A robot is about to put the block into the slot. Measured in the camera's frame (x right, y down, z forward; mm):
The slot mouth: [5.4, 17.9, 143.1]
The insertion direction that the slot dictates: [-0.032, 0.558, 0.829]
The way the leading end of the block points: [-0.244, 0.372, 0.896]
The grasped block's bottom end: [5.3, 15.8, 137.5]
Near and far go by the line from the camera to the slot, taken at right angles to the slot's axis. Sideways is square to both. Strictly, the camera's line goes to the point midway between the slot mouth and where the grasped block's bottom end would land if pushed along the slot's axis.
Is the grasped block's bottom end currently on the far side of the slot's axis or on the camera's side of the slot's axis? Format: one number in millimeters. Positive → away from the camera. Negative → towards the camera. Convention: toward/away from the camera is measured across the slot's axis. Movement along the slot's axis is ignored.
-1.5
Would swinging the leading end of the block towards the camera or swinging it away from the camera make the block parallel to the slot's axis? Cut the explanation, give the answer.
towards
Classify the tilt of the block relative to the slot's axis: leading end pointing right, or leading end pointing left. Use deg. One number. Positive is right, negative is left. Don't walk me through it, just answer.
-13.8
